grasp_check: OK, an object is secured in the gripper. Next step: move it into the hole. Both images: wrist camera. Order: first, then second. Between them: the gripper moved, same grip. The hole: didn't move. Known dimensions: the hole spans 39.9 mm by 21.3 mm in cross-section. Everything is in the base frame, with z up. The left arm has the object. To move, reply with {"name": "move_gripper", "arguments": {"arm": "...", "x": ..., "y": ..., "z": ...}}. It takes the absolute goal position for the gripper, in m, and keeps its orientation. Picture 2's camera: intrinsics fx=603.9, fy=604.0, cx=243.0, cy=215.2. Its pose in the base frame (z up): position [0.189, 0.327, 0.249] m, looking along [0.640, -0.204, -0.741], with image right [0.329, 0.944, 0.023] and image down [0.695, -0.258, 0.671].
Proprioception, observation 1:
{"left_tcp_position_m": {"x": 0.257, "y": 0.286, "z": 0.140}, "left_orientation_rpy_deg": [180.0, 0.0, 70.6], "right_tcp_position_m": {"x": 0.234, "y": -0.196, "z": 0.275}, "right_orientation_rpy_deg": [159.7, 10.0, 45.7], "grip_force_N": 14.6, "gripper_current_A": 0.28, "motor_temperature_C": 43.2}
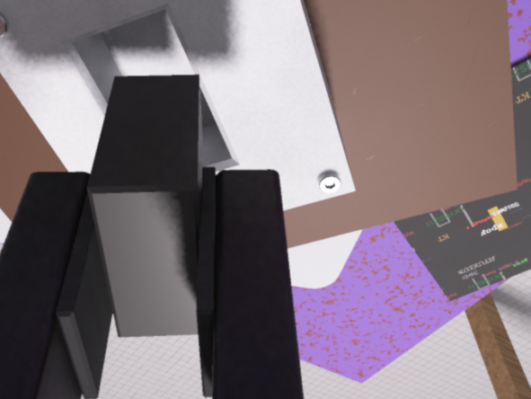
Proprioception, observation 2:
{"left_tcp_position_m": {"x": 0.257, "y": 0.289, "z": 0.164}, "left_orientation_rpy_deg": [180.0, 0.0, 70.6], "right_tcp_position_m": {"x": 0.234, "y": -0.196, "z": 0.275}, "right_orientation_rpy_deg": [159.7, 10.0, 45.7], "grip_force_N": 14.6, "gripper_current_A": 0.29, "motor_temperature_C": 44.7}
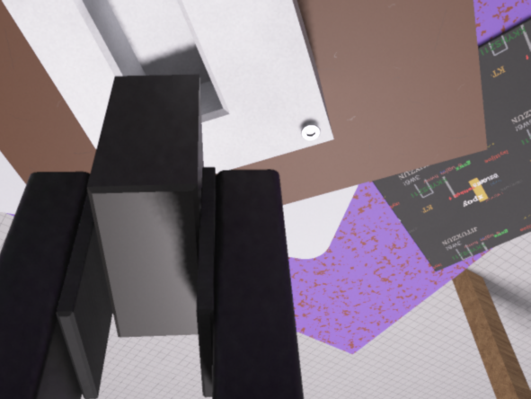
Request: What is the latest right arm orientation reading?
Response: [159.7, 10.0, 45.7]
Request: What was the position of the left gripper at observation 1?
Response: {"x": 0.257, "y": 0.286, "z": 0.140}
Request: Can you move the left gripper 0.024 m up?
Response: {"name": "move_gripper", "arguments": {"arm": "left", "x": 0.257, "y": 0.289, "z": 0.188}}
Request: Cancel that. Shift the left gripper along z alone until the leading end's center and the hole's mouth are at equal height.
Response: {"name": "move_gripper", "arguments": {"arm": "left", "x": 0.257, "y": 0.289, "z": 0.128}}
